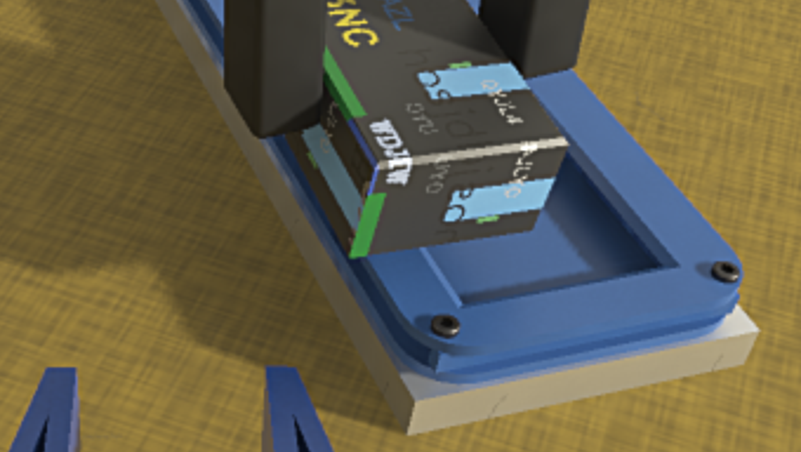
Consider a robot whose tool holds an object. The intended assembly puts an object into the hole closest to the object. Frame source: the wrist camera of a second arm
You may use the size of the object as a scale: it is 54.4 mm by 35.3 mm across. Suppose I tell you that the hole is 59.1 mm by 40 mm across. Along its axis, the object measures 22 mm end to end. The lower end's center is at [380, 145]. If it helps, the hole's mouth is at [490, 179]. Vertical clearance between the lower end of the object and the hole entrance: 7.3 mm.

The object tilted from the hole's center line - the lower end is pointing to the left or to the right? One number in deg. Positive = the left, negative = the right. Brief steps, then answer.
Lower end at [380, 145]
20 mm back along its center line: [406, 56]
If it were straight, that would be at [398, 51]
The difference has a component of 8.9 px to the right
At about 5.79 px/mm, that's 8.9 / 5.79 = 1.5 mm
Its upper end leans asin(1.5 / 20) = 4° that way, so its lower end points to the left
Final answer: 4

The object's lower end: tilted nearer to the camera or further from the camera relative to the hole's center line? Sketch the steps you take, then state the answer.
If it were straight, the object would be seen about 55° from end-on
It's seen about 52° from end-on
Its upper end leans 55 - 52 = 3° nearer to the camera, so its lower end points further from the camera
Final answer: Further

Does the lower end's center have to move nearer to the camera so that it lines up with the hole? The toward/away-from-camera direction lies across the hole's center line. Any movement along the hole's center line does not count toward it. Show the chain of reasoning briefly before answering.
Lower end at [380, 145], hole at [490, 179]
Gap along the axis ≈ 7.3 mm
Pushed straight in, it lands at [374, 177]
Its miss has a component of 21.3 px nearer to the camera
Scale that way ≈ 3.17 px/mm
Offset = 21.3 / 3.17 = 6.7 mm
Final answer: No
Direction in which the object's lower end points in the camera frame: [-0.11, 0.63, 0.76]
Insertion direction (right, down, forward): [-0.05, 0.69, 0.72]
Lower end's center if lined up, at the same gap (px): [499, 147]
